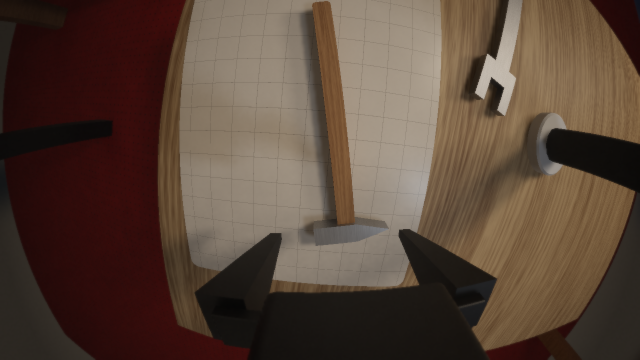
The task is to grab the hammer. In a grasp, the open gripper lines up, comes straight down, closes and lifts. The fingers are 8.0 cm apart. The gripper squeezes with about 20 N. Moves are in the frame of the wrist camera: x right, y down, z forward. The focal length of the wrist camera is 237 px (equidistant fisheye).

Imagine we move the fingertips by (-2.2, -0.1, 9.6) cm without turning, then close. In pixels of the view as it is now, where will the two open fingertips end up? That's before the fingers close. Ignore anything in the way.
(275, 213) and (349, 212)

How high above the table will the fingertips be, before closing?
0.9 cm

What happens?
A finger hits the hammer on the way in.

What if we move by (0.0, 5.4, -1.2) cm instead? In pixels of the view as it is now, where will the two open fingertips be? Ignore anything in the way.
(282, 313) and (397, 309)

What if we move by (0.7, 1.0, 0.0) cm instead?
(292, 249) and (407, 245)
